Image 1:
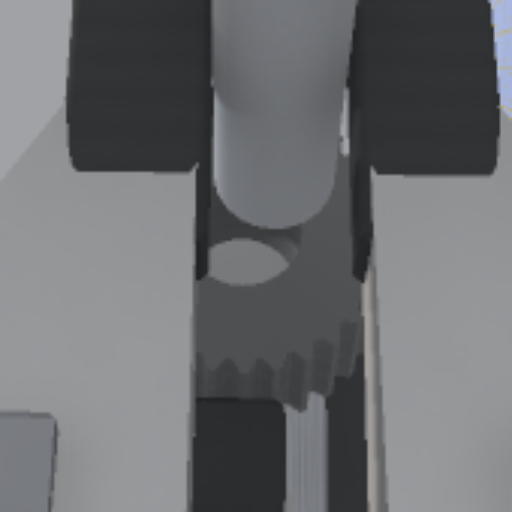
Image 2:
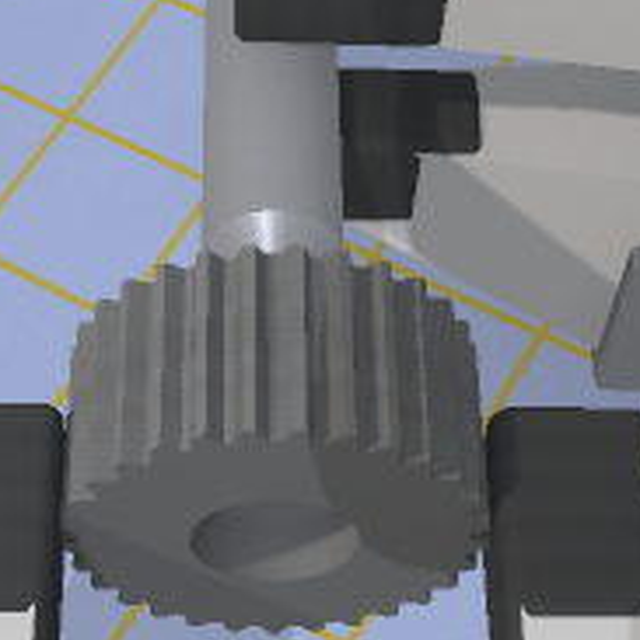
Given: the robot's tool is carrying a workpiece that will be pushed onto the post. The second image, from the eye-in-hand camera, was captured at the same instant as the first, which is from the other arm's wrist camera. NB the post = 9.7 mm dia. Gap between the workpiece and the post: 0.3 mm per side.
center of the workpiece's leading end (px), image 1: [242, 230]
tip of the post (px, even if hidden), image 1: [273, 185]
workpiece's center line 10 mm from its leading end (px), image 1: [241, 277]
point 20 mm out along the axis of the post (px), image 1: [267, 284]
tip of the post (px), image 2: [272, 278]
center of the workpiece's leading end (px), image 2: [273, 366]
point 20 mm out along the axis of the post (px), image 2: [274, 540]
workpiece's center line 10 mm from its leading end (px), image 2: [274, 503]
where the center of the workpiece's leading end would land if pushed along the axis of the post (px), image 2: [272, 256]
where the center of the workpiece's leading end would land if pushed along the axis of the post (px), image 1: [243, 183]

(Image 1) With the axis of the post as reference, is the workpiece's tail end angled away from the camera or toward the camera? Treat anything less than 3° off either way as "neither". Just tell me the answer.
neither

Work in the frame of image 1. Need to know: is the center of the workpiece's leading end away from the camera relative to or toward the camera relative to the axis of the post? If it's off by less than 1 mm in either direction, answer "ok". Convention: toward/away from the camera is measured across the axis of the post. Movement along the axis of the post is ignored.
ok

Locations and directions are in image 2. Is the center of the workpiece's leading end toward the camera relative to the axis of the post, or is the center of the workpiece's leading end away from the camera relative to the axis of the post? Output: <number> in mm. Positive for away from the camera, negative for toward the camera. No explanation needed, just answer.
-2.4

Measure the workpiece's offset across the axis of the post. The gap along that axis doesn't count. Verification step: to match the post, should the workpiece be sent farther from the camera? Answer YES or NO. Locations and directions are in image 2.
YES
